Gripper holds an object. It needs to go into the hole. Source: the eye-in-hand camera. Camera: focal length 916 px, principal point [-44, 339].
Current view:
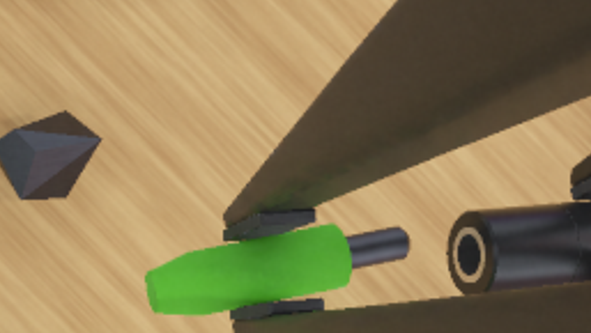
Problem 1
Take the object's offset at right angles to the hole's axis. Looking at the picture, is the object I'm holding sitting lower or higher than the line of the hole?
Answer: higher
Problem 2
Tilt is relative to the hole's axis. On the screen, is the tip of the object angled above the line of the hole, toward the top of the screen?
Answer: Yes
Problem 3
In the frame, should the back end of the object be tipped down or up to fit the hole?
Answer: up
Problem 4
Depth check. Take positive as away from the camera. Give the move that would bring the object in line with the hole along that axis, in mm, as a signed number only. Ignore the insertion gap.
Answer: -9
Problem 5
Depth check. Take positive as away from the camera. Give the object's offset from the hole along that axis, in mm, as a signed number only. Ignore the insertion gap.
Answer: +9
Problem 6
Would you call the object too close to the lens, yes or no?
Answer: No
